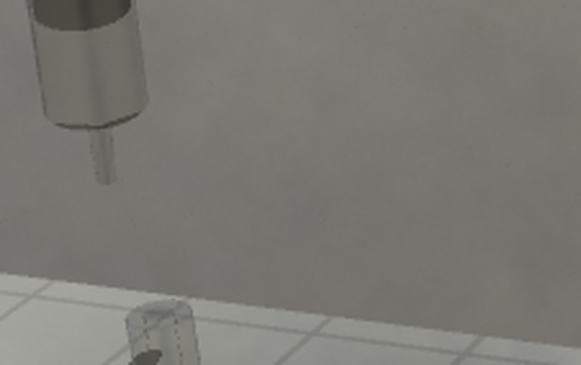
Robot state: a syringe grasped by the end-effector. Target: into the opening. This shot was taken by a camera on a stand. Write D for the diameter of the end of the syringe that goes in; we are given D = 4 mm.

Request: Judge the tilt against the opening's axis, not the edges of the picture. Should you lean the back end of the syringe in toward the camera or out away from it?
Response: away

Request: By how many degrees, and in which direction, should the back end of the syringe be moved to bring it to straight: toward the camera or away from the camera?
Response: 9°, away from the camera
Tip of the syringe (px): [106, 180]
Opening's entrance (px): [158, 313]
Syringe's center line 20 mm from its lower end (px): [91, 74]
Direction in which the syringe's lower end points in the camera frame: [0.02, 0.86, 0.50]
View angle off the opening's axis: 65°
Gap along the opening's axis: 24.8 mm
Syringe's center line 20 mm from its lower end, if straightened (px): [88, 67]
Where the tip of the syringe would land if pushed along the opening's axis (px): [128, 313]
